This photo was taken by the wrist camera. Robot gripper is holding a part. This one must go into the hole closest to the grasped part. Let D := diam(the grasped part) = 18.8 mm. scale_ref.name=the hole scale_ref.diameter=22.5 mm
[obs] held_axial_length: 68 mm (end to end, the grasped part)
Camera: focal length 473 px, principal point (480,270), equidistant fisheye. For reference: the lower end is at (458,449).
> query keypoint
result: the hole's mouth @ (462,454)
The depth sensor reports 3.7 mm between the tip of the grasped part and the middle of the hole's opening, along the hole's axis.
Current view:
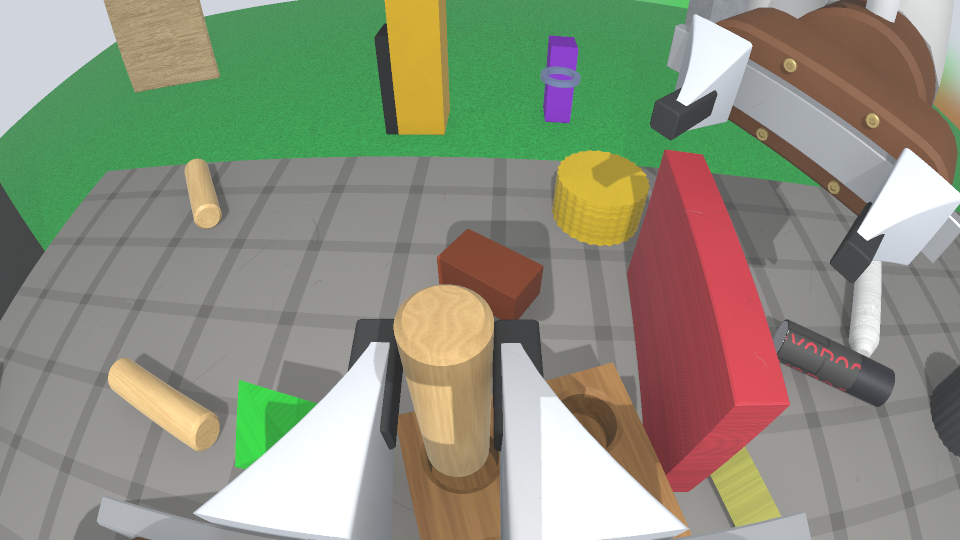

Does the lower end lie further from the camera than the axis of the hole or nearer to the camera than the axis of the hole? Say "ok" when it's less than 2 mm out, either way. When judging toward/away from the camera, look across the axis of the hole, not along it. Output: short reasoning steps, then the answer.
Lower end at (458,449), hole at (462,454)
Gap along the axis ≈ 3.7 mm
Pushed straight in, it lands at (458,453)
Its miss has a component of 0.6 px further from the camera
Scale that way ≈ 2.96 px/mm
Offset = 0.6 / 2.96 = 0.2 mm
Final answer: ok
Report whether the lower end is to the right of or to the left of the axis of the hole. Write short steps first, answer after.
Lower end at (458,449), hole at (462,454)
Gap along the axis ≈ 3.7 mm
Pushed straight in, it lands at (458,453)
Its miss has a component of 4.2 px to the left
Scale that way ≈ 3.23 px/mm
Offset = 4.2 / 3.23 = 1.3 mm
Final answer: left
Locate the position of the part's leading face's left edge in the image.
(433,452)
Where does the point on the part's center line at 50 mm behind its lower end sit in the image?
(448,367)
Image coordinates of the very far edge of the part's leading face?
(455,427)
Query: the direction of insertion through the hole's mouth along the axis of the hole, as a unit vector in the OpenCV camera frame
[0.00, 0.67, 0.74]
